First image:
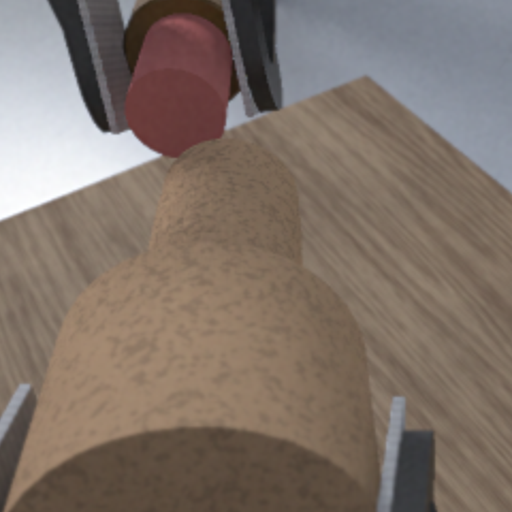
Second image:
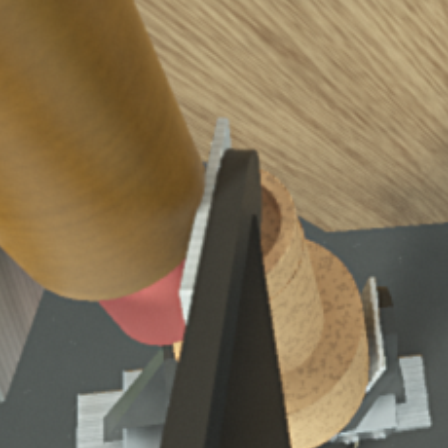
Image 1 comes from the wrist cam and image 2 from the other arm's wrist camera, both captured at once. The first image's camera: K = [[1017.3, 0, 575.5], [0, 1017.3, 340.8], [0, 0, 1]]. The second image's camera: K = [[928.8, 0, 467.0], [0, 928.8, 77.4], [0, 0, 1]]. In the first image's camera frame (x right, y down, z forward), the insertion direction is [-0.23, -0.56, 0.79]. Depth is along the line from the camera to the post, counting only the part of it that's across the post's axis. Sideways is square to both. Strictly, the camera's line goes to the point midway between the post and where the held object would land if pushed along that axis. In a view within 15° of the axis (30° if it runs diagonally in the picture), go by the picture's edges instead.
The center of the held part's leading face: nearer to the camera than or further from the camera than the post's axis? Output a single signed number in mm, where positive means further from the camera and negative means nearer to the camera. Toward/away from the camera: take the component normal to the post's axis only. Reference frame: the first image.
9.5

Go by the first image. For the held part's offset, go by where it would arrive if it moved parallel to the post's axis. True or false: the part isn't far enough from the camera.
False

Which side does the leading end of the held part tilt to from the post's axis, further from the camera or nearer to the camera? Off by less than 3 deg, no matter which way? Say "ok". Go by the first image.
ok
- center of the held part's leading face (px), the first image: (231, 197)
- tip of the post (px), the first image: (176, 114)
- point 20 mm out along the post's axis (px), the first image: (165, 169)
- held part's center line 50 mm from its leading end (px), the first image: (216, 384)
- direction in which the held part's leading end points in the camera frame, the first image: [-0.23, -0.56, 0.79]
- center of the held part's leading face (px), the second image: (227, 224)
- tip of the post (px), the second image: (168, 290)
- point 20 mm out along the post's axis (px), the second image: (197, 334)
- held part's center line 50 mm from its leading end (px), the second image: (270, 326)
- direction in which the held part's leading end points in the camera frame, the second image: [0.05, -0.53, -0.84]
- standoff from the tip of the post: 6.4 mm
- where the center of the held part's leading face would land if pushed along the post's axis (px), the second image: (219, 206)
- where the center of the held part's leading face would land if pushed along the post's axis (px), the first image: (233, 180)
